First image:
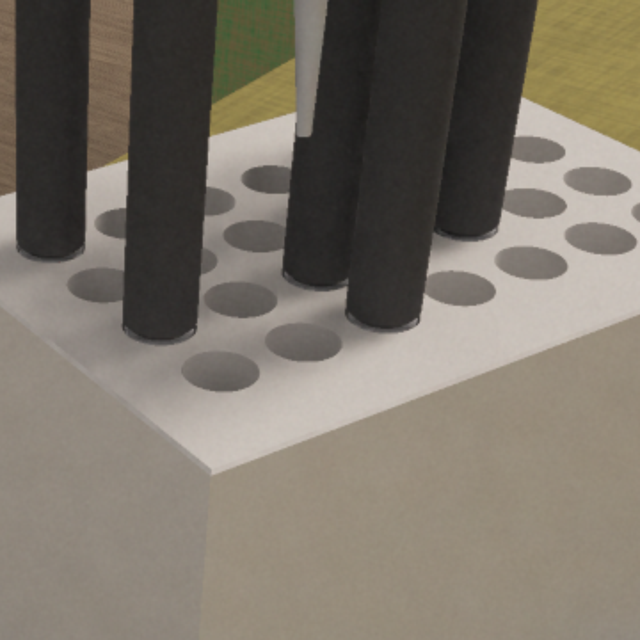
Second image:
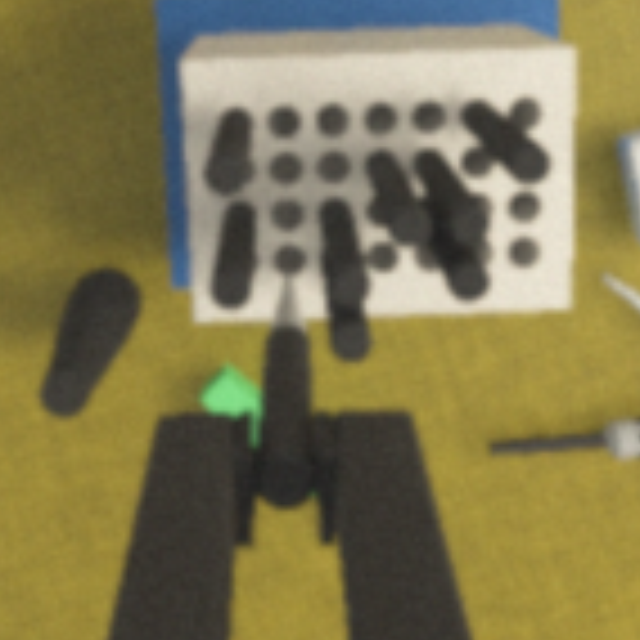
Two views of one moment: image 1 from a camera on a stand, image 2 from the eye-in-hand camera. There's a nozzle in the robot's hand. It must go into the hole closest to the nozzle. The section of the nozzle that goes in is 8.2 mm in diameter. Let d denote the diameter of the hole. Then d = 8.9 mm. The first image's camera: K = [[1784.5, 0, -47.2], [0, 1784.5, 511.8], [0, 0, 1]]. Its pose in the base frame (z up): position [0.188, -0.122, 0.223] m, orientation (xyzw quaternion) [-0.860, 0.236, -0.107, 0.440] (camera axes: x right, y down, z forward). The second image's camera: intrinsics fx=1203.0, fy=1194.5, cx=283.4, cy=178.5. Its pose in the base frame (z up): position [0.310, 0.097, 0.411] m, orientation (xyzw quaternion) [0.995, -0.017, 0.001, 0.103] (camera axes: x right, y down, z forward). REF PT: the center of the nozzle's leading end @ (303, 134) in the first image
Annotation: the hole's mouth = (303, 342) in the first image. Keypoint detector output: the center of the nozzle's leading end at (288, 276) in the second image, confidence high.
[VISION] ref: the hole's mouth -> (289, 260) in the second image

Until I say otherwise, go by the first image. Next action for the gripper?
Tilt the nozzle's rear end 2° right, pivoting on its tip. Move the nozzle 2.3 mm right and 2.2 mm to the near side. Then slide it straight in.
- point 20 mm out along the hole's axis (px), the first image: (319, 184)
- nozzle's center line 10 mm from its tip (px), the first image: (308, 45)
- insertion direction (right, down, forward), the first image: [0.03, 0.81, 0.59]
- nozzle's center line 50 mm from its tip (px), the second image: (287, 338)
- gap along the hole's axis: 24.8 mm
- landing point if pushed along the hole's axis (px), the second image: (287, 248)
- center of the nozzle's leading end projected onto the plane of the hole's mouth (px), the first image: (284, 331)
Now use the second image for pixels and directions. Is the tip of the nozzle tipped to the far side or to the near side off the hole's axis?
far side
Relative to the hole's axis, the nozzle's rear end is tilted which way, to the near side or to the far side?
near side
